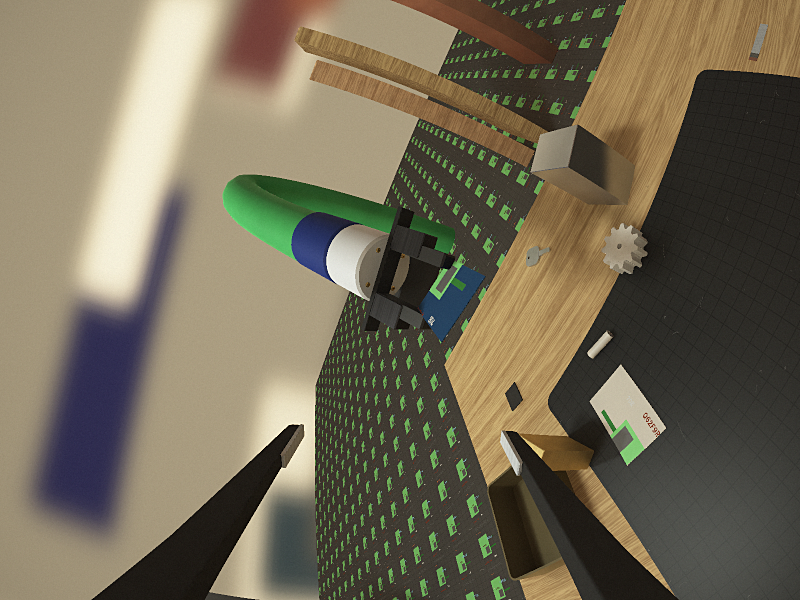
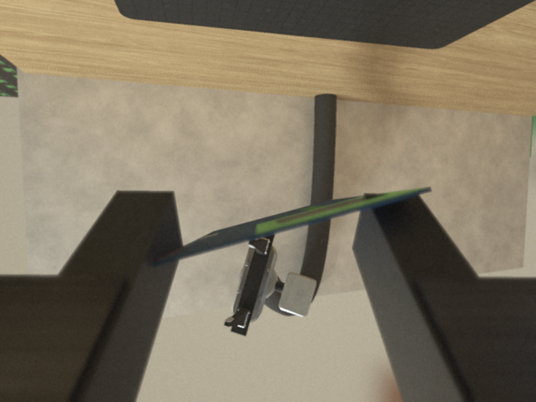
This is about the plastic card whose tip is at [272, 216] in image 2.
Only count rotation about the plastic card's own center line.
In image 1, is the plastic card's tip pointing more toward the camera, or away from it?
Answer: toward

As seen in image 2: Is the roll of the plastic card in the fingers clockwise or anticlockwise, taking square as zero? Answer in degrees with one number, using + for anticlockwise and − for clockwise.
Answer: +16

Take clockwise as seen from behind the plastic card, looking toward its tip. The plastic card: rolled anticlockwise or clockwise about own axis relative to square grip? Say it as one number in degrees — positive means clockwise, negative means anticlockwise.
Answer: -16

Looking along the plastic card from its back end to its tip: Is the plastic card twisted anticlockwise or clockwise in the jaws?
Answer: anticlockwise

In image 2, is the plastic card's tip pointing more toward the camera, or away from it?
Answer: away
